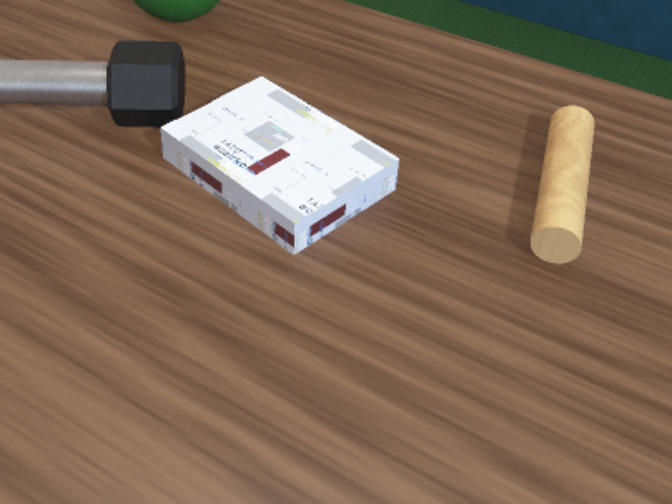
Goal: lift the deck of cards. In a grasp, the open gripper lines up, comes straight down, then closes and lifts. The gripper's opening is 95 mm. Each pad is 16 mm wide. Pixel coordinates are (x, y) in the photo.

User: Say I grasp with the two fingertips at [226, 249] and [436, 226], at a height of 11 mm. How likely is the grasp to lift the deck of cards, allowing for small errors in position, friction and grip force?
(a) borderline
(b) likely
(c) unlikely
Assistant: c
